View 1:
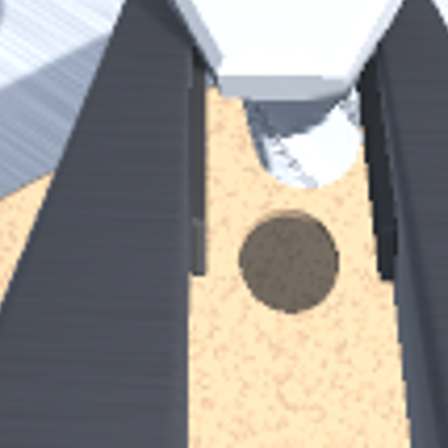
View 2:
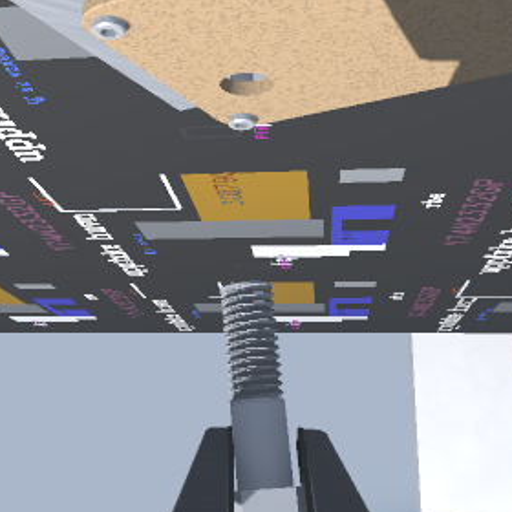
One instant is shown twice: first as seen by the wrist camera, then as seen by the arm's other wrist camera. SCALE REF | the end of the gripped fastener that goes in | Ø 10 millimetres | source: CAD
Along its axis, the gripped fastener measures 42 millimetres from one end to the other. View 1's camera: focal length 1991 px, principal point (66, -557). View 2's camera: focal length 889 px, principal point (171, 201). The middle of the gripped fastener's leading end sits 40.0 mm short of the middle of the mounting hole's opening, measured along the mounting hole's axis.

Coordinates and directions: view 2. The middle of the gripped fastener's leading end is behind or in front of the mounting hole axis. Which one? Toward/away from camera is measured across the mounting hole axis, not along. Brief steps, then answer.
View 2: tip at (246, 286), mounting hole at (246, 84)
View 1: tip at (306, 133), mounting hole at (289, 260)
Let g be the gap along the axis, d the offset away from view 2's camera, and s the offset to the right in view 2
s ≈ 0.1 mm
In view 2 it looks 36.8 mm out along the axis: 0.91 g + 0.42 d = 36.8
In view 1 it looks 10.7 mm out along the axis: 0.23 g + 0.95 d - 0.2 s = 10.7
Solving: g = 39.7 mm, d = 1.7 mm
Answer: Behind

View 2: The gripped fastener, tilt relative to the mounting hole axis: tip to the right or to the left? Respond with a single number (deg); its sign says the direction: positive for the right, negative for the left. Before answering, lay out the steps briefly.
Tip at (246, 286)
30 mm back along its center line: (262, 456)
If it were straight, that would be at (245, 456)
The difference has a component of 16.7 px to the right
At about 5.79 px/mm, that's 16.7 / 5.79 = 2.9 mm
Its rear end leans asin(2.9 / 30) = 6° that way, so its tip points to the left
Answer: -6

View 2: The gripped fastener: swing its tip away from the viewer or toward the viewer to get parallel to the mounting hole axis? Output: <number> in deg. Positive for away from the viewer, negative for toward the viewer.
0
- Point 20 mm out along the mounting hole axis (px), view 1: (297, 209)
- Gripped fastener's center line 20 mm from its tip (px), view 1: (294, 61)
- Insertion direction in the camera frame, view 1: [0.05, 0.58, 0.81]
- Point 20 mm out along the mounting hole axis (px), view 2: (246, 181)
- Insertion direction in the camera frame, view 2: [0.03, -0.95, 0.30]
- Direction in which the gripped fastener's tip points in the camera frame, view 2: [-0.07, -0.95, 0.31]
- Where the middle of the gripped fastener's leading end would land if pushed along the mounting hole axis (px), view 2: (246, 87)
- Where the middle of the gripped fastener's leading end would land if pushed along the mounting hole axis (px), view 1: (287, 246)
